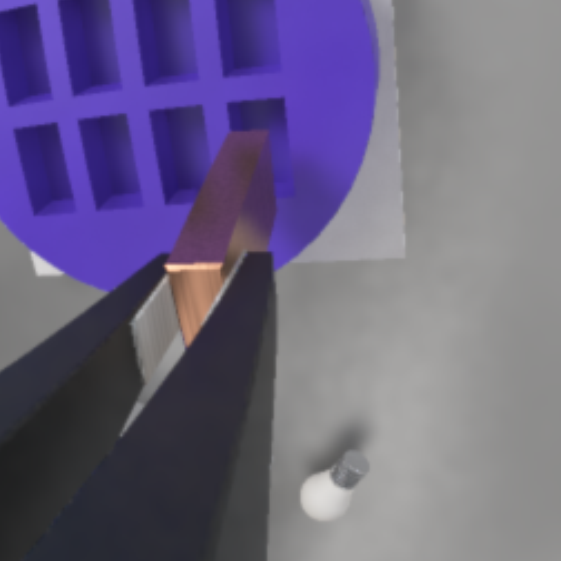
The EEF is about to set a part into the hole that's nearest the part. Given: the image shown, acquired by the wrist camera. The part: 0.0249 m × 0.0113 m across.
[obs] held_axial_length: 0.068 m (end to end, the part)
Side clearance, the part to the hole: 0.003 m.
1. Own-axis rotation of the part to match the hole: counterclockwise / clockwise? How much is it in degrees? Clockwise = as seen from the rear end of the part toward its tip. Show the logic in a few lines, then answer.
Across its tip, its midline runs from (236, 171) to (270, 170)
Matched to the hole, that would run from (236, 172) to (270, 169)
So it's rolled about 2° clockwise
Answer: 2° counterclockwise

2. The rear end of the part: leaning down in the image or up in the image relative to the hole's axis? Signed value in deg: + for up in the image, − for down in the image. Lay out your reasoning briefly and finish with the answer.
Tip at (253, 171)
50 mm back along its center line: (220, 268)
If it were straight, that would be at (207, 246)
The difference has a component of 22.7 px down in the image
At about 4.22 px/mm, that's 22.7 / 4.22 = 5.4 mm
Its rear end leans asin(5.4 / 50) = 6° that way, so its tip points up in the image
Answer: -6

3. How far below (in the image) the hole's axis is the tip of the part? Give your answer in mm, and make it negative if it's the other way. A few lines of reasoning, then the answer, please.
Tip at (253, 171), hole at (261, 150)
Gap along the axis ≈ 12.3 mm
Pushed straight in, it lands at (261, 157)
Its miss has a component of 7.7 px down in the image
Scale that way ≈ 3.22 px/mm
Offset = 7.7 / 3.22 = 2.4 mm
Answer: +2.4

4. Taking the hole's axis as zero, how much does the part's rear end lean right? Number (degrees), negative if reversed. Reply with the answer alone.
+3

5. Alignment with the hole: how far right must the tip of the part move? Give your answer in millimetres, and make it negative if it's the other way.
0.0

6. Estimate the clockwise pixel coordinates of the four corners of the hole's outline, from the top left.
(226, 102), (284, 97), (295, 197), (240, 200)

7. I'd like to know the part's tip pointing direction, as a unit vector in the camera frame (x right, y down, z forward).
[-0.04, -0.55, 0.83]

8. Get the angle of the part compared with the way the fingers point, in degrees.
10

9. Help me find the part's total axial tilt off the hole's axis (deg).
7
